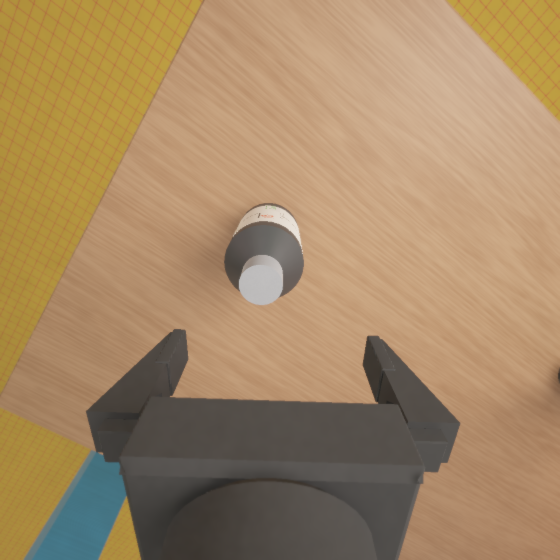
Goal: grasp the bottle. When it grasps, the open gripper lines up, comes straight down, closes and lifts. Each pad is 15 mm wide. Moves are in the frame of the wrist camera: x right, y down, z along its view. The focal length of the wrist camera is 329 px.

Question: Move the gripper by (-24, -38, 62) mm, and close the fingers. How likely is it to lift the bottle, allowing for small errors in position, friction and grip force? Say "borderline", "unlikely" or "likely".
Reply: likely

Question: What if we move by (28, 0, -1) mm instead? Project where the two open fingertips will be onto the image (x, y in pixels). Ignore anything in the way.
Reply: (243, 345) and (421, 351)

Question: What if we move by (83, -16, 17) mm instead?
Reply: (347, 309) and (507, 314)

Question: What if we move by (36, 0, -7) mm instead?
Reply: (259, 347) and (443, 353)

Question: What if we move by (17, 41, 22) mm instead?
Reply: (229, 410) and (385, 415)
